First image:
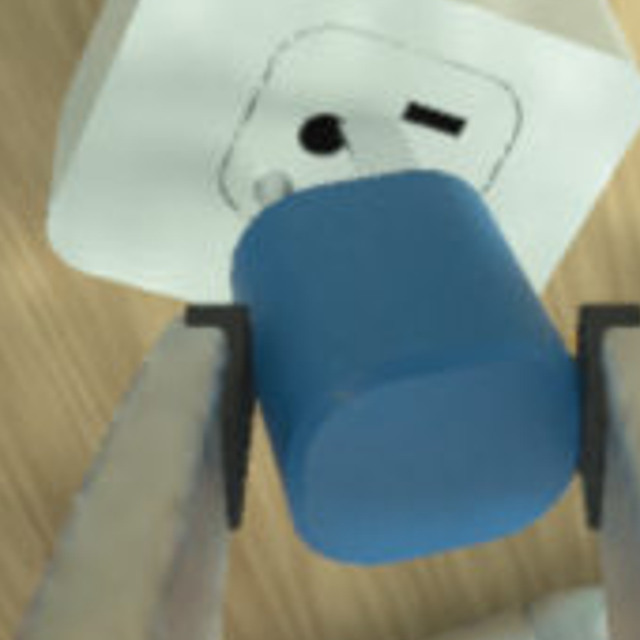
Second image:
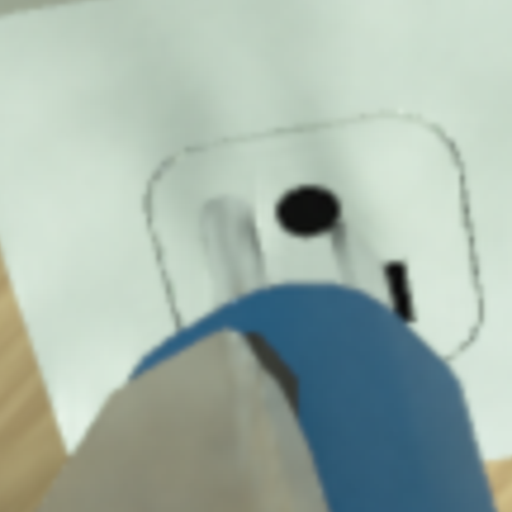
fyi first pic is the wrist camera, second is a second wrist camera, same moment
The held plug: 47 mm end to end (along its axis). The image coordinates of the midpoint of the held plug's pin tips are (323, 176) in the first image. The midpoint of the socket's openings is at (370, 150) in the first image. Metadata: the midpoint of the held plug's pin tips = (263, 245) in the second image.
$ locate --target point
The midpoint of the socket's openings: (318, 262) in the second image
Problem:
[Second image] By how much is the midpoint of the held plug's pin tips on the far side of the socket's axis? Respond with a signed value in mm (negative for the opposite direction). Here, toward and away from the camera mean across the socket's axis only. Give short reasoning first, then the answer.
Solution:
The second image: tip at (263, 245), socket at (318, 262)
The first image: tip at (323, 176), socket at (370, 150)
Let g be the gap along the axis, d the offset away from the second image's camera, and s the offset to the right in the second image
s ≈ -4.8 mm
In the second image it looks -2.0 mm out along the axis: 0.64 g + 0.77 d + 0.02 s = -2.0
In the first image it looks -5.9 mm across the axis (right is positive): 0.78 d + 0.62 s = -5.9
Solving: g = 1.5 mm, d = -3.7 mm
Answer: -3.7
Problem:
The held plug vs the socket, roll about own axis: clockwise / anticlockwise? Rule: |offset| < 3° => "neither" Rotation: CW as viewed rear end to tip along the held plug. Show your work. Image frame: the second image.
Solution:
Across its tip, its midline runs from (198, 283) to (329, 206)
Matched to the socket, that would run from (185, 263) to (341, 227)
So it's rolled about 25° anticlockwise
Answer: anticlockwise
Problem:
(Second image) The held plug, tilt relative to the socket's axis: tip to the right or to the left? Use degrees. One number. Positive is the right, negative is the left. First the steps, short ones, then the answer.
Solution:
Tip at (263, 245)
10 mm back along its center line: (280, 329)
If it were straight, that would be at (268, 319)
The difference has a component of 10.9 px to the right
At about 11.82 px/mm, that's 10.9 / 11.82 = 0.9 mm
Its rear end leans asin(0.9 / 10) = 5° that way, so its tip points to the left
Answer: -5
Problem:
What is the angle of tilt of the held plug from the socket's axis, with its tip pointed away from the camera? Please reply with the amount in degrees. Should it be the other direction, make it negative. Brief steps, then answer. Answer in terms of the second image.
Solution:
If it were straight, the held plug would be seen about 39° from end-on
It's seen about 46° from end-on
Its rear end leans 46 - 39 = 7° further from the camera, so its tip points nearer to the camera
Answer: -7
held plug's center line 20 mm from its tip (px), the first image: (367, 282)
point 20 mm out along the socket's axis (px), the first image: (389, 258)
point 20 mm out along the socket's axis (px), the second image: (334, 416)
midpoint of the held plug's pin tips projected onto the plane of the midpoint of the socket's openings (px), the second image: (262, 235)
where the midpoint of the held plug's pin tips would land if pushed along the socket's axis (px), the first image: (322, 169)
